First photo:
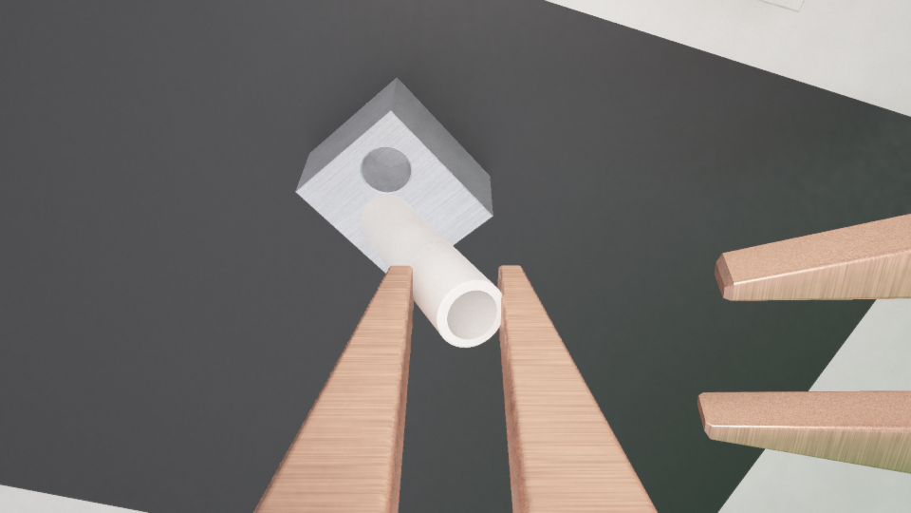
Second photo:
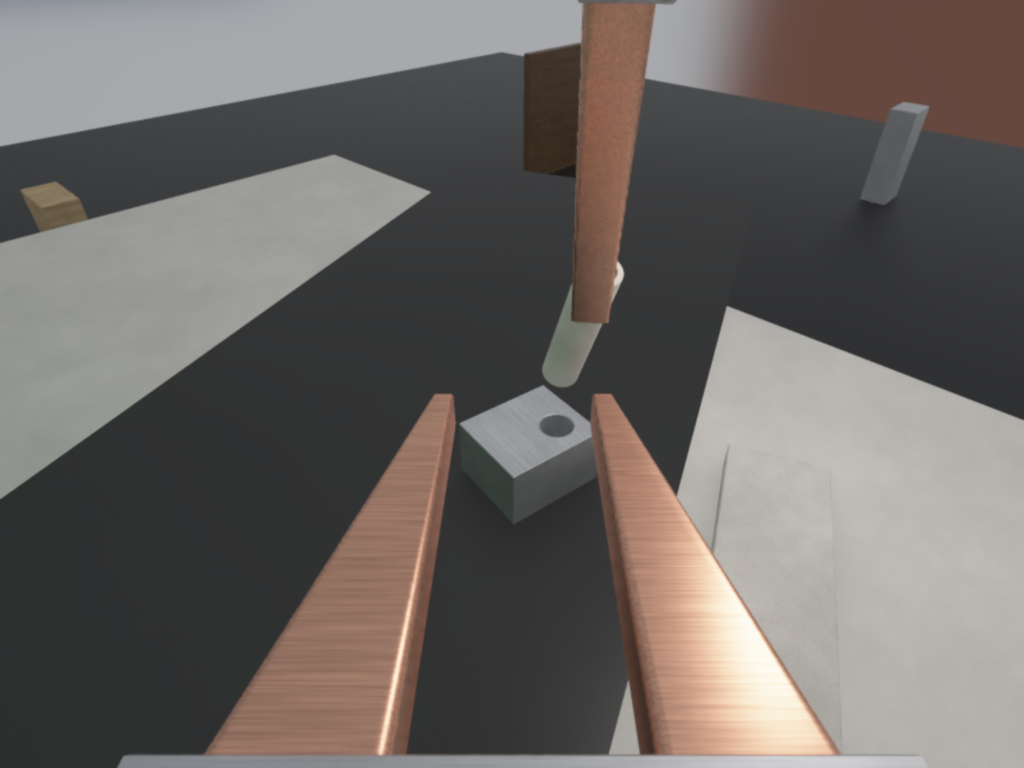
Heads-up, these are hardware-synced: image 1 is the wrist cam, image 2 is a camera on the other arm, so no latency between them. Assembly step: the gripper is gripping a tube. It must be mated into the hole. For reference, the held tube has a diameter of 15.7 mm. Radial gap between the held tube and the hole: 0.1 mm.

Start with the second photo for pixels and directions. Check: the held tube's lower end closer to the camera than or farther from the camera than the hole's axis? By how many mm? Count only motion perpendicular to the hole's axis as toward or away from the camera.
3 mm closer

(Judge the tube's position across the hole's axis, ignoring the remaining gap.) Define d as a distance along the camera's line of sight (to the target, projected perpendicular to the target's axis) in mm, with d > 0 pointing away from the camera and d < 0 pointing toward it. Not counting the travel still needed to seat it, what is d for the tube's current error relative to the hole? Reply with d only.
-3
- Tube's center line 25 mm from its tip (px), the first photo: (412, 249)

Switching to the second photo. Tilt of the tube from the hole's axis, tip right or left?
Left

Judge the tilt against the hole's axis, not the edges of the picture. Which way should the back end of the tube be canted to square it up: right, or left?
It should be canted left.
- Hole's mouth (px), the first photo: (386, 171)
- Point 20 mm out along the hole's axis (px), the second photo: (558, 391)
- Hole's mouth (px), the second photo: (556, 425)
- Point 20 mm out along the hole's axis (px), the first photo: (381, 201)
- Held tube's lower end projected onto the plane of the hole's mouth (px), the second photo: (557, 428)

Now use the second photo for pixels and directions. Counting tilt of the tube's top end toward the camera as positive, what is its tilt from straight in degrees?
21°

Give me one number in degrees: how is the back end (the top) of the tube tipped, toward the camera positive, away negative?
+21°
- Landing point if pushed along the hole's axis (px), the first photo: (393, 169)
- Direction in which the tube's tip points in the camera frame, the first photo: [-0.35, -0.34, 0.87]
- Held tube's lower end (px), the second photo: (560, 371)
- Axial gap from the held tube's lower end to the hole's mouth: 33 mm
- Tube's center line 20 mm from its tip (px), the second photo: (570, 345)
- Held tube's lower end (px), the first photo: (386, 220)
